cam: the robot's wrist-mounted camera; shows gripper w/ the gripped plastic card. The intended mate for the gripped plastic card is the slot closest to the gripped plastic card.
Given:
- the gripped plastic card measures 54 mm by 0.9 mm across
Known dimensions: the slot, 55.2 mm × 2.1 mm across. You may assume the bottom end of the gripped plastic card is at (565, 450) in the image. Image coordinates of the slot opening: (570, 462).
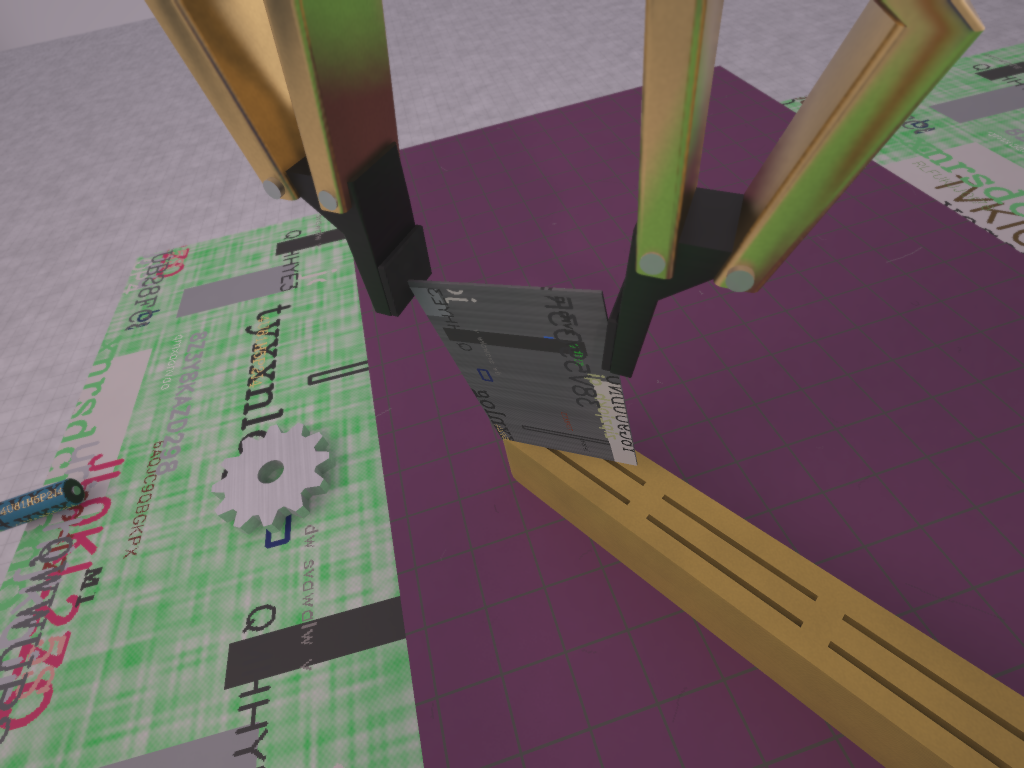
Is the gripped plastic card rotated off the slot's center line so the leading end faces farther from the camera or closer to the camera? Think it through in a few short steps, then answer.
Leading end at (565, 450)
50 mm back along its center line: (532, 371)
If it were straight, that would be at (557, 363)
The difference has a component of 5.0 px closer to the camera
At about 2.52 px/mm, that's 5.0 / 2.52 = 2.0 mm
Its rear end leans asin(2.0 / 50) = 2° that way, so its leading end points farther from the camera
Answer: farther

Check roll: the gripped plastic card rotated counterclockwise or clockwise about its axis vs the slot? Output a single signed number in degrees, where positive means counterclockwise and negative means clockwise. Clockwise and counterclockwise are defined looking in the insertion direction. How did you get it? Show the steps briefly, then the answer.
Across its leading end, its midline runs from (504, 438) to (633, 464)
Matched to the slot, that would run from (516, 419) to (622, 487)
So it's rolled about 21° counterclockwise
Answer: 21

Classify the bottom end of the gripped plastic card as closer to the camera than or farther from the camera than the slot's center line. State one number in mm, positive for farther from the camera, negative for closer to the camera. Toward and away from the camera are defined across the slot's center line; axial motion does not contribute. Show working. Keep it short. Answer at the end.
Leading end at (565, 450), slot at (570, 462)
Gap along the axis ≈ 11.9 mm
Pushed straight in, it lands at (566, 466)
Its miss has a component of 4.2 px closer to the camera
Scale that way ≈ 2.23 px/mm
Offset = 4.2 / 2.23 = 1.9 mm
Answer: -1.9
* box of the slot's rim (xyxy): [518, 424, 630, 504]
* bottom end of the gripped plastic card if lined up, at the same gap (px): (569, 446)
